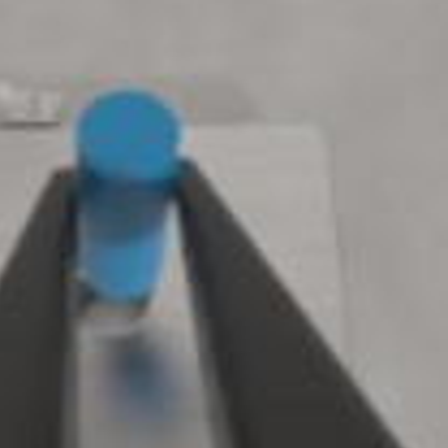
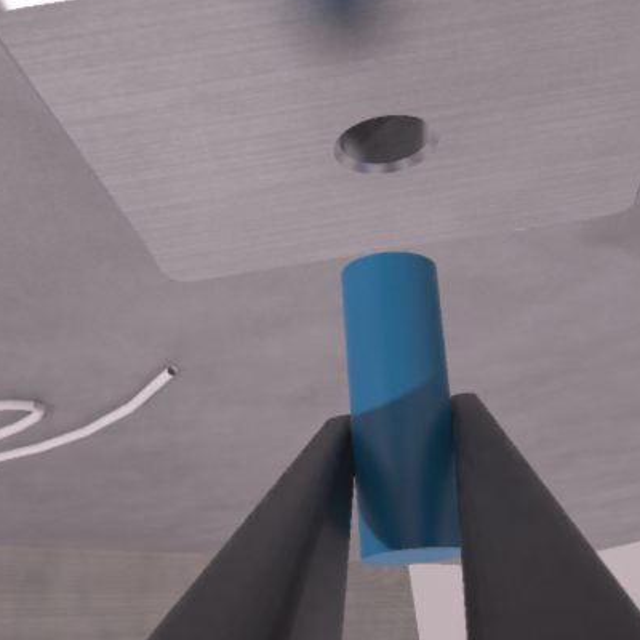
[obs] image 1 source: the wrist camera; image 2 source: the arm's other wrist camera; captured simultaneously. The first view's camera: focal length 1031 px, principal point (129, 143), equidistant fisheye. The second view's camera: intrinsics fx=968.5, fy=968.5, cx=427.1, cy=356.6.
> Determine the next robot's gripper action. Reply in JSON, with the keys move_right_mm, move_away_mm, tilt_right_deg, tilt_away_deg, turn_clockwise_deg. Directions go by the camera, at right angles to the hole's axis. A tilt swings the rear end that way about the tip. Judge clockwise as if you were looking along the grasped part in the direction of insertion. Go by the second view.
{"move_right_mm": 2.9, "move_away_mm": 3.0, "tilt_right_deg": 4, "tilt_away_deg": 1, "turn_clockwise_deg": 0}
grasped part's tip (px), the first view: (121, 260)
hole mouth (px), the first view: (111, 296)
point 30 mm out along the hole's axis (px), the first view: (102, 229)
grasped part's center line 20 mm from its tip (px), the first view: (124, 208)
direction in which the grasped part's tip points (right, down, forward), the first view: [-0.03, 0.50, 0.86]
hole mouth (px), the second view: (386, 145)
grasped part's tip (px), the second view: (388, 273)
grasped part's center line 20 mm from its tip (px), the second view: (399, 398)
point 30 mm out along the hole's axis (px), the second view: (414, 314)
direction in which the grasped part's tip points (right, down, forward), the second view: [-0.09, -0.94, 0.34]
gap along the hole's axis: 23.8 mm
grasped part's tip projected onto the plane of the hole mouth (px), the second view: (367, 138)
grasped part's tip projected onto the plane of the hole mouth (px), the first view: (126, 310)
